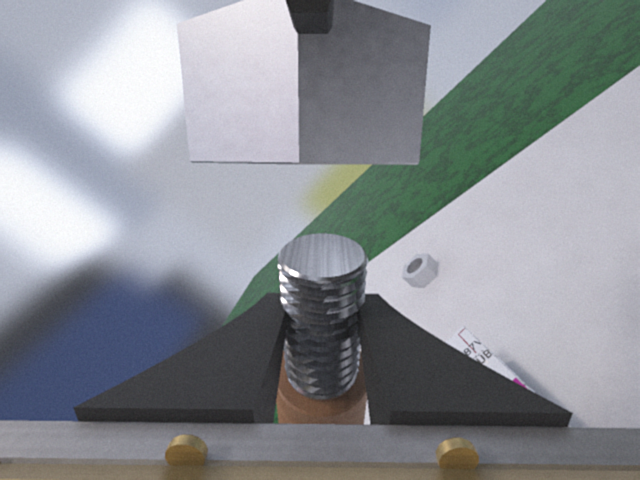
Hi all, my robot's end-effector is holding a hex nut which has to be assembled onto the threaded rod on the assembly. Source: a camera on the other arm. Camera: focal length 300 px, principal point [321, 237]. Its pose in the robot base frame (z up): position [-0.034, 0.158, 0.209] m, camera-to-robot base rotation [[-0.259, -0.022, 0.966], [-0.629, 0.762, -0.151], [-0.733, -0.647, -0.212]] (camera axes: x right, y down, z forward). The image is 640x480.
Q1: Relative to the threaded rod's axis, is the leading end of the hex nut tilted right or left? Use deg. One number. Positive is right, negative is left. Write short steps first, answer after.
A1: Leading end at [307, 163]
20 mm back along its center line: [307, 52]
If it were straight, that would be at [305, 47]
The difference has a component of 0.9 px right
At about 5.57 px/mm, that's 0.9 / 5.57 = 0.2 mm
Its tail end leans asin(0.2 / 20) = 1° that way, so its leading end points left
Answer: -1
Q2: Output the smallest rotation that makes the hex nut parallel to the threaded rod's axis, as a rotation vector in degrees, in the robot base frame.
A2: [-4, -8, -10]
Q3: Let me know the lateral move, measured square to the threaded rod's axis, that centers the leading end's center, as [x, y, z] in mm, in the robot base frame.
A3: [4.2, -4.9, -1.7]
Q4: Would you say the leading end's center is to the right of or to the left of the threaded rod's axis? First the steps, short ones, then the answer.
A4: Leading end at [307, 163], threaded rod at [322, 252]
Gap along the axis ≈ 24.7 mm
Pushed straight on, it lands at [309, 264]
Its miss has a component of 13.2 px left
Scale that way ≈ 3.98 px/mm
Offset = 13.2 / 3.98 = 3.3 mm
Answer: left
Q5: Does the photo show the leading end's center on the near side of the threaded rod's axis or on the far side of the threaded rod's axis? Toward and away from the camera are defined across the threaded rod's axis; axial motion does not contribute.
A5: near side
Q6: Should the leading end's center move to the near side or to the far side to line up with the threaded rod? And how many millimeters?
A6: far side, 5.7 mm
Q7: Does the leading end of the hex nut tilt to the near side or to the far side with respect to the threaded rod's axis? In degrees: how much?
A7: near side, 13°
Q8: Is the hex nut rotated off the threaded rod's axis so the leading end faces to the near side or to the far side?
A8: near side
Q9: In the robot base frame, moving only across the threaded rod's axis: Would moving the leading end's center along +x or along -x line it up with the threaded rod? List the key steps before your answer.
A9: Move right ≈ 3.3 mm, along [-0.24, -0.64, -0.73]
Move to the far side ≈ 5.7 mm, along [0.87, -0.48, 0.13]
x: 3.3 × -0.24 + 5.7 × 0.87 = 4.2 mm
Answer: +x
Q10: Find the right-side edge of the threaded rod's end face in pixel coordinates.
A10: [364, 252]
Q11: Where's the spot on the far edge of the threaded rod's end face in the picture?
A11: [321, 233]
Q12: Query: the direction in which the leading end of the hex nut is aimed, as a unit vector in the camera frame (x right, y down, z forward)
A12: [-0.01, 0.97, 0.25]
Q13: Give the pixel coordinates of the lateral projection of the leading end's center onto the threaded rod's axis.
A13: [323, 156]
